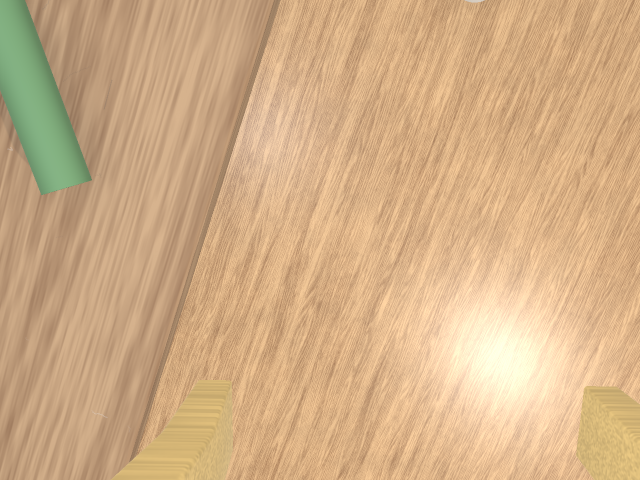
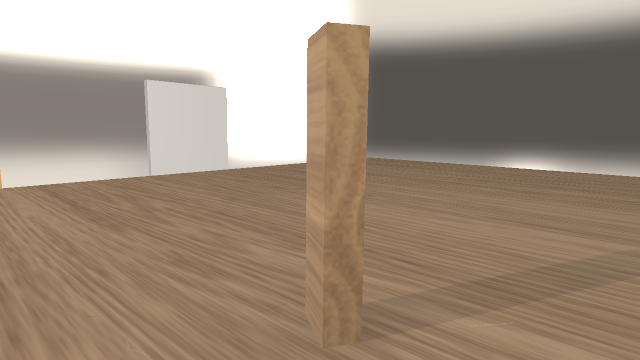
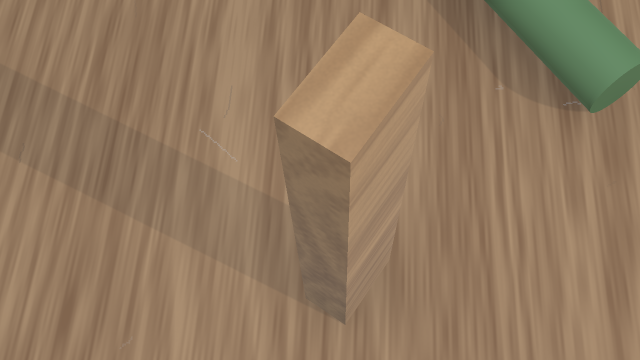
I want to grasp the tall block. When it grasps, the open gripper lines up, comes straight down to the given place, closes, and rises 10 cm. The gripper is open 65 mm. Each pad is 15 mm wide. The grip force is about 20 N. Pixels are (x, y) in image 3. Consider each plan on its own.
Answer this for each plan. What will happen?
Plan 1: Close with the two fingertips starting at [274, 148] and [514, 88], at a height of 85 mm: A finger catches its edge, and pushes it aside.
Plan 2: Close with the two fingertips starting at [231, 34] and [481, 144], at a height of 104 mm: It's held firmly, and lifts cleanly.
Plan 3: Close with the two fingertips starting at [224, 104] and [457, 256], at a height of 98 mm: It's held firmly, and lifts cleanly.
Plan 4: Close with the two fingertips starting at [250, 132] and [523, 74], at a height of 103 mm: A finger catches its edge, and pushes it aside.
